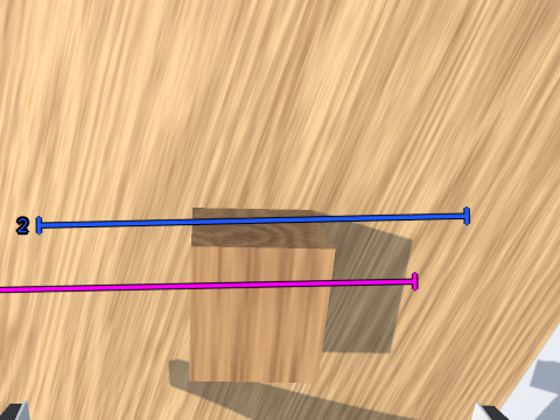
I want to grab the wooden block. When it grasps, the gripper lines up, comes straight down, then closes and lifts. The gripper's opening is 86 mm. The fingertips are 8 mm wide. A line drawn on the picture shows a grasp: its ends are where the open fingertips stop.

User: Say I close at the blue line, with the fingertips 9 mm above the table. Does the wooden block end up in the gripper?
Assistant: Yes
